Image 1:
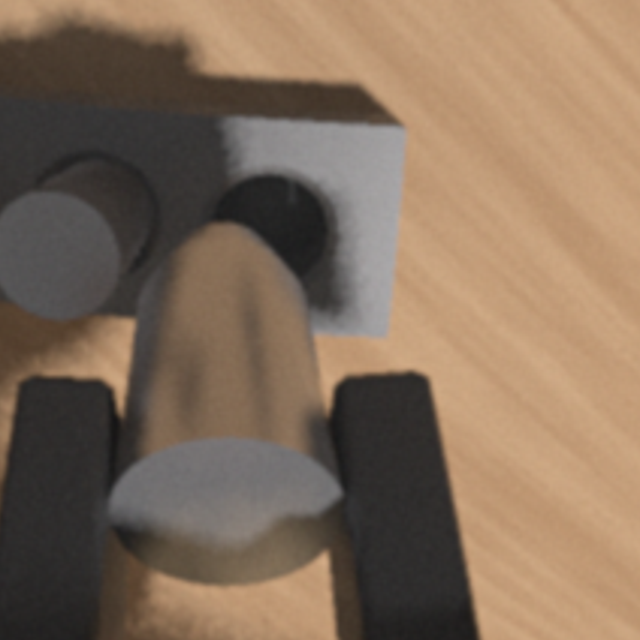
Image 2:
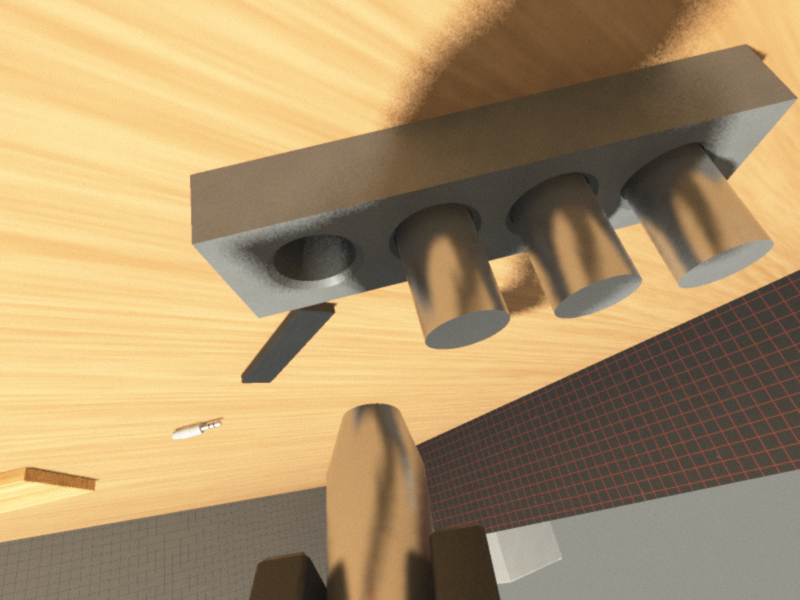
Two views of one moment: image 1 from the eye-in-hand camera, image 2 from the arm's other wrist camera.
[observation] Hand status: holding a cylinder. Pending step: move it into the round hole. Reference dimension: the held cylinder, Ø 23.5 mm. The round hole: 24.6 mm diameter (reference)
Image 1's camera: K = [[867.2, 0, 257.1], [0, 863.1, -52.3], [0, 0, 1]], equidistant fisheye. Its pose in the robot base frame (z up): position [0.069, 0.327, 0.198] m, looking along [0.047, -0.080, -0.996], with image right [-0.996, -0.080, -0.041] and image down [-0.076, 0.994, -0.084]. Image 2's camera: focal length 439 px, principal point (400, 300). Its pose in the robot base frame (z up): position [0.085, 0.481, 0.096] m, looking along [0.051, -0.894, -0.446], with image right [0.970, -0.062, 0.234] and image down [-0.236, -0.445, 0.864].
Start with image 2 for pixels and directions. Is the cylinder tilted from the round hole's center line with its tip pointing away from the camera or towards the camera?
Away
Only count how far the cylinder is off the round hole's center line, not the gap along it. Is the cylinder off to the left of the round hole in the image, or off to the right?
It's off to the right.
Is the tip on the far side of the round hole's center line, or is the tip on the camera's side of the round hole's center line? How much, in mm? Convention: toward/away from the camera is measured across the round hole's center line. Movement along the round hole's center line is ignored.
5 mm to the far side
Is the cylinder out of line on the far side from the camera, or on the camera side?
On the far side from the camera, 5 mm.
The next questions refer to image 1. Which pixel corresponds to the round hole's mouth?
(268, 232)
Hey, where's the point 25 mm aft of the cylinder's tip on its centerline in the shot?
(223, 364)
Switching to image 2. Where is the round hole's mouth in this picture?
(316, 264)
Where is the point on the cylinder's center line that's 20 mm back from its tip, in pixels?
(377, 497)
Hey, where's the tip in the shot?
(371, 417)
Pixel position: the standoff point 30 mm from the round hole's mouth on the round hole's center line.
(333, 358)
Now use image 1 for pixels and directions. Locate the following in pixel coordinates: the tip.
(221, 267)
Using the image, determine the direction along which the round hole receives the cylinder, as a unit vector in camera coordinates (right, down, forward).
[0.04, 0.08, 1.00]
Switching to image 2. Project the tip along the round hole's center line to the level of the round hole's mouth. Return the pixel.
(340, 269)
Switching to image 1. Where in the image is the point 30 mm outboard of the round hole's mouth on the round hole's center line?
(263, 274)
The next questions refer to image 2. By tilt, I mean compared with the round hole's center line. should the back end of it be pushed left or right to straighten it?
right
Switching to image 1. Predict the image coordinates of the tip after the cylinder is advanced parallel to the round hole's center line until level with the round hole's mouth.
(240, 204)
